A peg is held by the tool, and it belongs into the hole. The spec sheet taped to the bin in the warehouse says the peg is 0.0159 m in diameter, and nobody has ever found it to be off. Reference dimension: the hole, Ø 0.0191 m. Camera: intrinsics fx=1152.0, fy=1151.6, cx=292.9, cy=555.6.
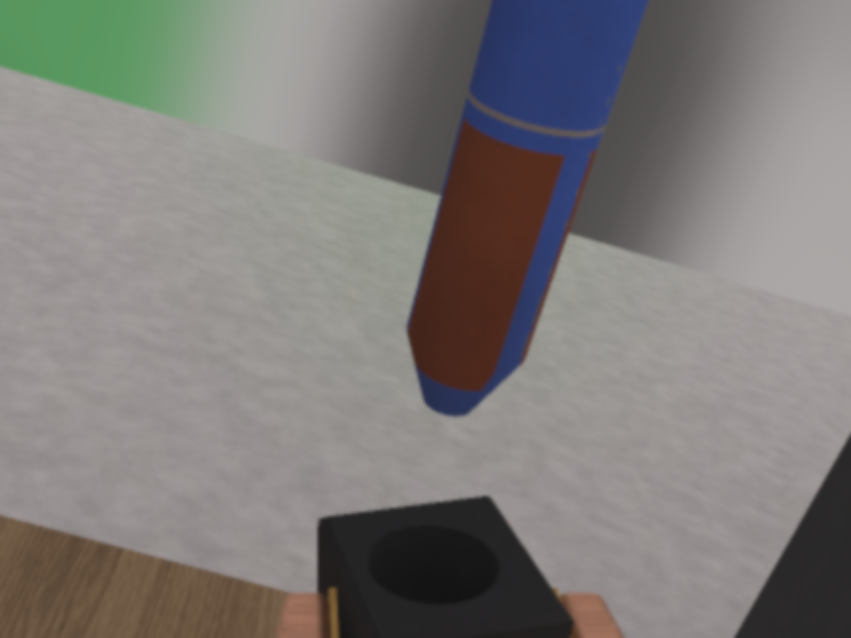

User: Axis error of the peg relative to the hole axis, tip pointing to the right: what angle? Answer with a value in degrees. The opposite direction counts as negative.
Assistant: -10

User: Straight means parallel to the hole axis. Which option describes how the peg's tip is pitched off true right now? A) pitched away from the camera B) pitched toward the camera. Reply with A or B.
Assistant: A

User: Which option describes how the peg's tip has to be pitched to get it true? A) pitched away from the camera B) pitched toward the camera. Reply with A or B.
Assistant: B

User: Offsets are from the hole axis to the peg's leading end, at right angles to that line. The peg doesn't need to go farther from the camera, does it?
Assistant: No, it doesn't.

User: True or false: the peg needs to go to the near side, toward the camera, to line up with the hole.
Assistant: True

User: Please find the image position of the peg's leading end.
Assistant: [447, 402]

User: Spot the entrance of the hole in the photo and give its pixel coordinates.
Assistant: [432, 563]

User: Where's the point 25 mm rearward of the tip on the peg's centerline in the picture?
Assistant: [500, 227]

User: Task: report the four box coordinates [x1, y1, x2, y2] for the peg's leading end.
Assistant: [422, 389, 471, 416]

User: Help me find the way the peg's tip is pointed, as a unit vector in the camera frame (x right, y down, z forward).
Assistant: [-0.17, 0.76, 0.62]

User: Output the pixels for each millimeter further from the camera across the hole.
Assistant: 4.1

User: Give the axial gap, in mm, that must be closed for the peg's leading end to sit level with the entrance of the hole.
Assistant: 24.3 mm

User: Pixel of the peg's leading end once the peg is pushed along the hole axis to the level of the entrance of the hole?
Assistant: [434, 549]
